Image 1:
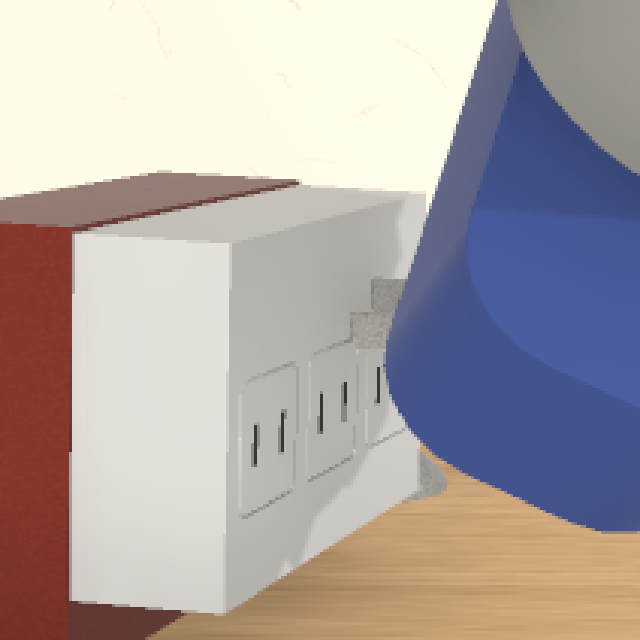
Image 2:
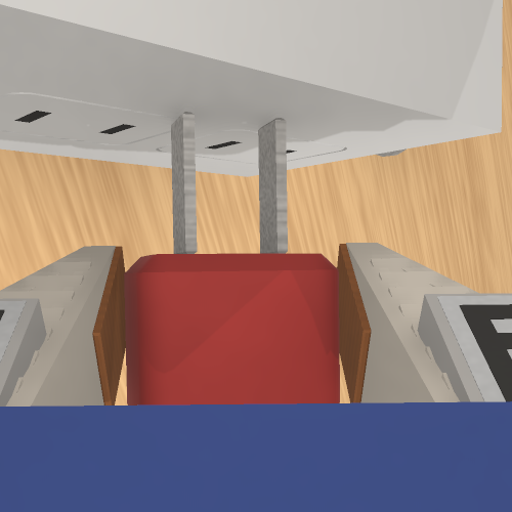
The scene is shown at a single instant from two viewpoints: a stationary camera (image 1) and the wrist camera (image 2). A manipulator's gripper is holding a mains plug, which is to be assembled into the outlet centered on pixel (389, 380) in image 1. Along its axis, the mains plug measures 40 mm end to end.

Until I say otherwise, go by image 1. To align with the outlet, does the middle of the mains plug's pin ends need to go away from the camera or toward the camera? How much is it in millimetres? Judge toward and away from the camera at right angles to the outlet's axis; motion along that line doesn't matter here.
away, 19.9 mm
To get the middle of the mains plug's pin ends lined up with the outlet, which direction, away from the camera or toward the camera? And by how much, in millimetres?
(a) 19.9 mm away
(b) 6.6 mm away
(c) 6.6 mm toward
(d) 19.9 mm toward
a
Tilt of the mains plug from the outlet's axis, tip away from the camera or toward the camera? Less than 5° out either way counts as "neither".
neither
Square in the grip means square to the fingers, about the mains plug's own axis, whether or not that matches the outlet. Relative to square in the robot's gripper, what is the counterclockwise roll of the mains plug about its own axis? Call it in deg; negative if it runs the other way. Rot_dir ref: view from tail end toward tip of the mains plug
-19
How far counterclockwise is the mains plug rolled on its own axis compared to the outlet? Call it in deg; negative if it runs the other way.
22
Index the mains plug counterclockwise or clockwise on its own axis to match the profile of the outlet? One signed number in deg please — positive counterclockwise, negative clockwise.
-22
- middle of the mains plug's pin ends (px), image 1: (362, 312)
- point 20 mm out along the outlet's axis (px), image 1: (494, 388)
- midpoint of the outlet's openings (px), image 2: (252, 149)
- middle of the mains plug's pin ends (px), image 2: (227, 119)
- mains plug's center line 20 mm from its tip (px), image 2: (230, 268)
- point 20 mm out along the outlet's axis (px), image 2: (253, 268)
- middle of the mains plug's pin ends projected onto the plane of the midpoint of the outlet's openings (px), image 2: (227, 118)
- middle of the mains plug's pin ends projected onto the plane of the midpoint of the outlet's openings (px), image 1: (361, 312)
